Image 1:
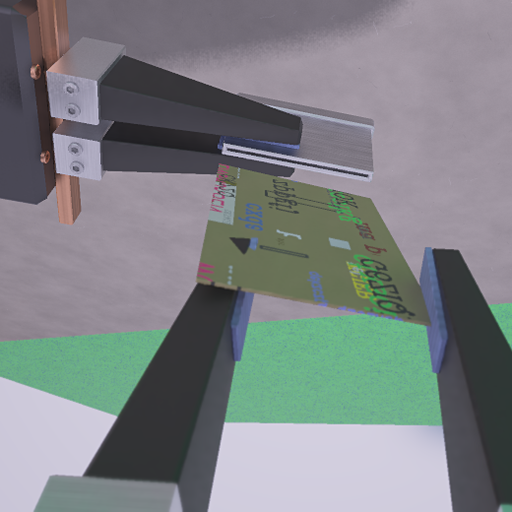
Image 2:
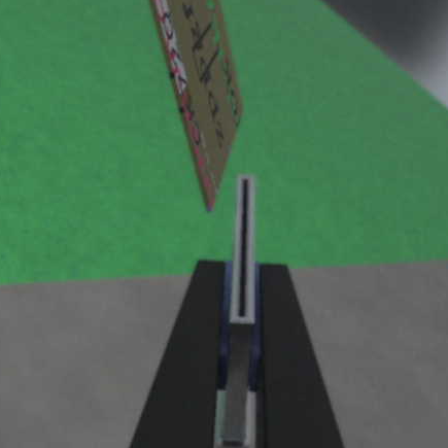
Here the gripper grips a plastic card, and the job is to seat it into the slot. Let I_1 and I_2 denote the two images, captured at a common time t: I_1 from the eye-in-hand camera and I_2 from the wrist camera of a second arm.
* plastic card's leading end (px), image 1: (296, 182)
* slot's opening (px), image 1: (297, 163)
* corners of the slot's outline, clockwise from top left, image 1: (229, 149), (365, 175), (364, 177), (229, 151)
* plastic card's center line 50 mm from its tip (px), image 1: (309, 238)
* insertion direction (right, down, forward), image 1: [0.05, -0.62, 0.79]
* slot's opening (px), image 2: (244, 235)
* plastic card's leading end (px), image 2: (228, 152)
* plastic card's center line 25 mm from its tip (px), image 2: (198, 28)
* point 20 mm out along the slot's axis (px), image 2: (250, 156)
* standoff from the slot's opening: 20.4 mm
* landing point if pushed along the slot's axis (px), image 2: (224, 234)
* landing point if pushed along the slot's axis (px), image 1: (300, 153)
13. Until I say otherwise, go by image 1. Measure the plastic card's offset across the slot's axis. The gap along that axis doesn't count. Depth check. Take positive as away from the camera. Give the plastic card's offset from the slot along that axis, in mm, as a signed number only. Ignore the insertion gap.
-4.5
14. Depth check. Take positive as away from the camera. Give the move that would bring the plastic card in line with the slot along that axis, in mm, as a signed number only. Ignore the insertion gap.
+4.5
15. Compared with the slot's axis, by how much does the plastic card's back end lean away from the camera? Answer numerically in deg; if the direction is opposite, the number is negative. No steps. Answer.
-15
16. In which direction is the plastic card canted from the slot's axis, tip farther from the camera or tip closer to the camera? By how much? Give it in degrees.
farther, 15 degrees
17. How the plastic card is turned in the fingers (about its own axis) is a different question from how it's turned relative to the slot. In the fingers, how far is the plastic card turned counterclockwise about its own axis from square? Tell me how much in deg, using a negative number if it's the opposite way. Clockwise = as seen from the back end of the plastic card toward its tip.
-13
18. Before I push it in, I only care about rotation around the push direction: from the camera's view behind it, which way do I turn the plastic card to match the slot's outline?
Counterclockwise
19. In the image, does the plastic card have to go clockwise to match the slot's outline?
No.
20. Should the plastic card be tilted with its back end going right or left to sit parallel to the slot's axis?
left
